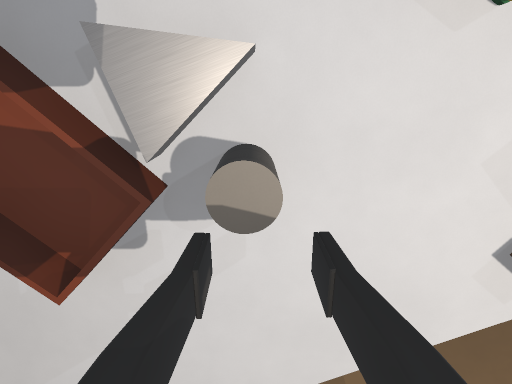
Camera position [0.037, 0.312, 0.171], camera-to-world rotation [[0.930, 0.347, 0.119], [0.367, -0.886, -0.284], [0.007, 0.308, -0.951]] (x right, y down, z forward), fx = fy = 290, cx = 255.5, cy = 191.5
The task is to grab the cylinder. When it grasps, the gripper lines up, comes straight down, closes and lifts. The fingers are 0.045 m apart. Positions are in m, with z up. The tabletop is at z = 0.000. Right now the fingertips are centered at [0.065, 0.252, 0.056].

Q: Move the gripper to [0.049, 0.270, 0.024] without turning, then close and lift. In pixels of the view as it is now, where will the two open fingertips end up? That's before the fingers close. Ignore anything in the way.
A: [201, 184] and [286, 183]

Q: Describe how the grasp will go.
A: It's held firmly, and lifts cleanly.
